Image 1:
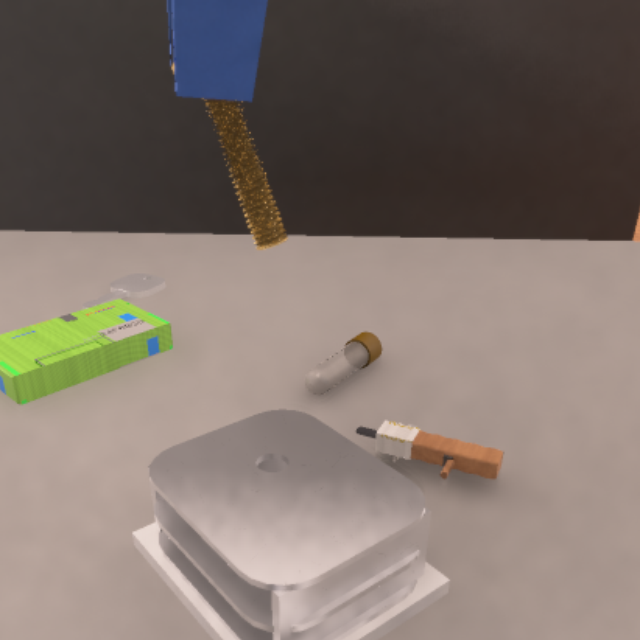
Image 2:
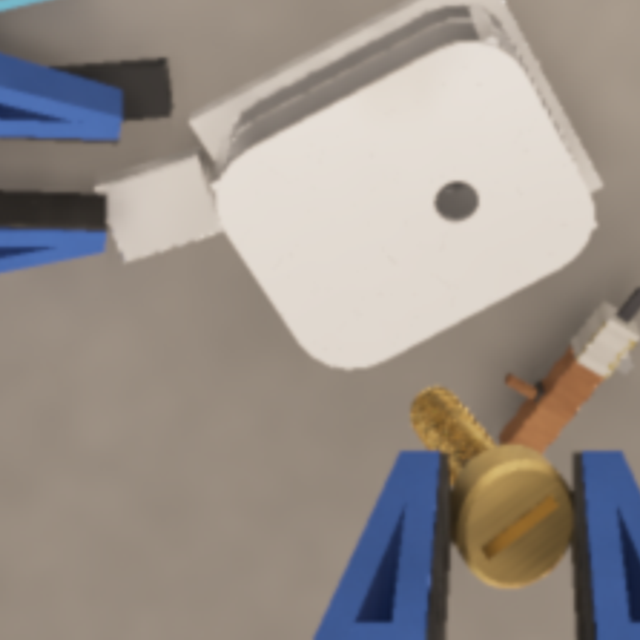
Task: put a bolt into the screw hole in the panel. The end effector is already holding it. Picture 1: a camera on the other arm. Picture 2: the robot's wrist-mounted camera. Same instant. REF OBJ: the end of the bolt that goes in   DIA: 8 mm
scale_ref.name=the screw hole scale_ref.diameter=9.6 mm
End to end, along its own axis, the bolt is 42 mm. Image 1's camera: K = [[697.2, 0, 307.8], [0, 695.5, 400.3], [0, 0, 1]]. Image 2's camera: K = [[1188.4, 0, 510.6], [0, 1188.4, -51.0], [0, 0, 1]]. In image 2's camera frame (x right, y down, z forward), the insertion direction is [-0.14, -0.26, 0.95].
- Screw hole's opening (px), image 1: [272, 462]
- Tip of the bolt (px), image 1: [272, 244]
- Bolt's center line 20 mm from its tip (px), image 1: [241, 156]
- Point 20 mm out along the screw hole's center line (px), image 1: [270, 403]
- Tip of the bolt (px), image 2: [434, 411]
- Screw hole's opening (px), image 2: [456, 201]
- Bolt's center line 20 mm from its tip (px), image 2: [469, 459]
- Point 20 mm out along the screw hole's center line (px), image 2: [466, 249]
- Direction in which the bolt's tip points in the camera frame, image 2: [-0.31, 0.04, 0.95]
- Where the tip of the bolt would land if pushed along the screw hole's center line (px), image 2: [408, 204]
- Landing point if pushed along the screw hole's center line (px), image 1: [278, 483]
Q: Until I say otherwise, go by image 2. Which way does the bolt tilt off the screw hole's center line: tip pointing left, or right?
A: Left
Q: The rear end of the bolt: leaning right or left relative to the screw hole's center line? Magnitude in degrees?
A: Right, 12 degrees
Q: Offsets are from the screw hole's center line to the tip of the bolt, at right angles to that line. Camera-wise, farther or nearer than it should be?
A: Nearer
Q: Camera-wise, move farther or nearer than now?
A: Farther
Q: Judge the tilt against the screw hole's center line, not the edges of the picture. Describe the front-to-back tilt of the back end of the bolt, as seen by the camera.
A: Leaning toward the camera
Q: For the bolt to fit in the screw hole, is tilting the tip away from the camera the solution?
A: No
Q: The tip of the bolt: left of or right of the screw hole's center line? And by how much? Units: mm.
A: Left, 10 mm
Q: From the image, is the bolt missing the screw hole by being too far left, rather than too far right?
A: Yes
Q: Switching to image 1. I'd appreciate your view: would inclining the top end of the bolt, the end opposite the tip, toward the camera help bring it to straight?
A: Yes
